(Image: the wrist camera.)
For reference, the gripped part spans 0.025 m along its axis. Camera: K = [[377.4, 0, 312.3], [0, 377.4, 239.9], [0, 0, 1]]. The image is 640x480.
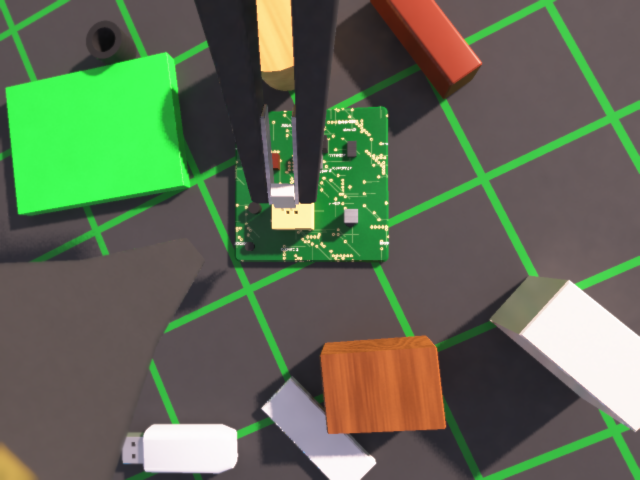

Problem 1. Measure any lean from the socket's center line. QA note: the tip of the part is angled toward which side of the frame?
Left
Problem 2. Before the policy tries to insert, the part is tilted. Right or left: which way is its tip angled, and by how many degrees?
Left, 6.4 degrees
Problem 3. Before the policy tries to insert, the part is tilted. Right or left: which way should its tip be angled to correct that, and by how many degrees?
Right, 6.4 degrees
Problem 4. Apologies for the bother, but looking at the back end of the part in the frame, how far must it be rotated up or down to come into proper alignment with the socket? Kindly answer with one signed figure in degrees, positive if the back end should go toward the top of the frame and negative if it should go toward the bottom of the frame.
-8.5°
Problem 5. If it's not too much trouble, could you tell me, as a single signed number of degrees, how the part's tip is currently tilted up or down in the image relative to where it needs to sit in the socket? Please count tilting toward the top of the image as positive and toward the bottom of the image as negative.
-8.5°
